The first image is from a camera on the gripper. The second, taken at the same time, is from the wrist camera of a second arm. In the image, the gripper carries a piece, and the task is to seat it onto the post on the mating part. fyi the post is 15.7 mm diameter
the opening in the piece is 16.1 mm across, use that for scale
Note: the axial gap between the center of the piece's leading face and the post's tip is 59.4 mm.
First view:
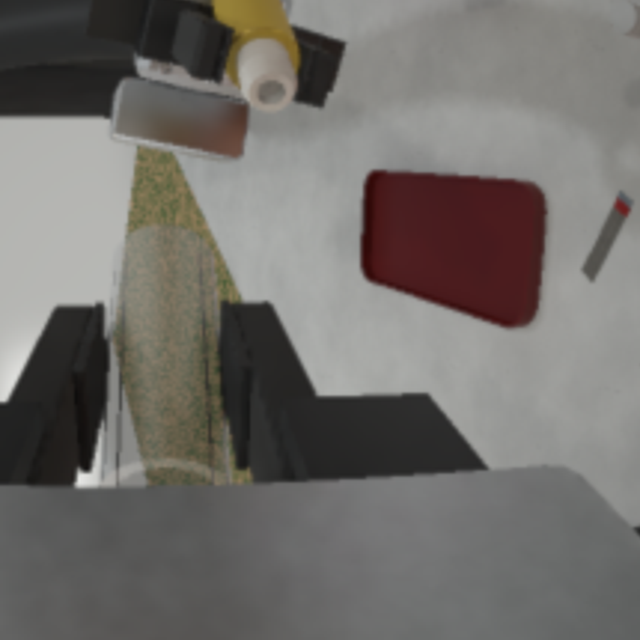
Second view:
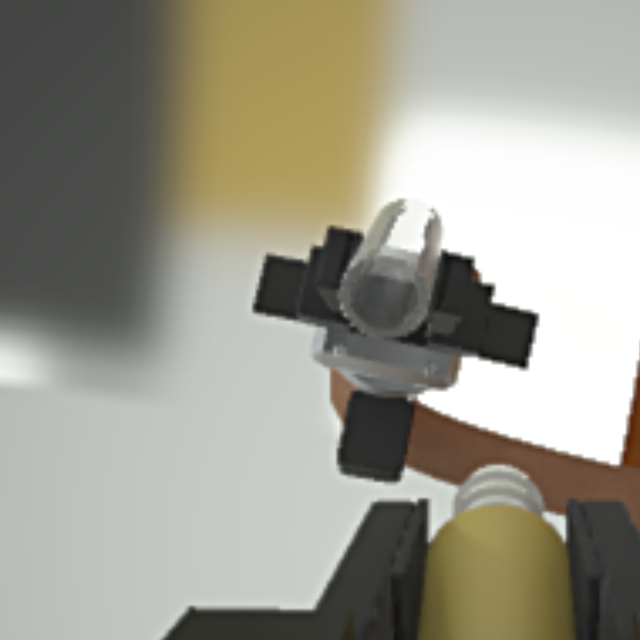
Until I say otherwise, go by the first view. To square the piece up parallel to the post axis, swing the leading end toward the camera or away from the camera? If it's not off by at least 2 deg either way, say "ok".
ok
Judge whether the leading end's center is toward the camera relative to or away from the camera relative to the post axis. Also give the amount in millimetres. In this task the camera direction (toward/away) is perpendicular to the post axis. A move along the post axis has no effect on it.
Away, 3 mm
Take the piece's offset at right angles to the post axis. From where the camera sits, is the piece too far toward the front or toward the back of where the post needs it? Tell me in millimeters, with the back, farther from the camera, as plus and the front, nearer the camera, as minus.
+3 mm
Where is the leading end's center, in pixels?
(162, 262)
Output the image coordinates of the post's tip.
(271, 92)
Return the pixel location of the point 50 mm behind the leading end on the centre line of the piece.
(165, 471)
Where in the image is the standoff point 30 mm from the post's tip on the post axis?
(287, 155)
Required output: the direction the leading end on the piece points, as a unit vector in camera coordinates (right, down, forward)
[0.00, -0.75, 0.66]
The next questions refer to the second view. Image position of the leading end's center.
(383, 298)
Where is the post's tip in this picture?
(498, 493)
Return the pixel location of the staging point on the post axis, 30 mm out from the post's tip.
(499, 410)
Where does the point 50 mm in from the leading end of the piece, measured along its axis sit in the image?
(407, 236)
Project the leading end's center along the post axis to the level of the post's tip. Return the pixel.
(338, 427)
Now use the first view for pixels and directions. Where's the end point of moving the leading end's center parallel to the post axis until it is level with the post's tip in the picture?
(161, 114)
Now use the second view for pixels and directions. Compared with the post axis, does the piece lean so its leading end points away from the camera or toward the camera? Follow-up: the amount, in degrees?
0.0 deg
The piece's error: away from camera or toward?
Toward the camera.
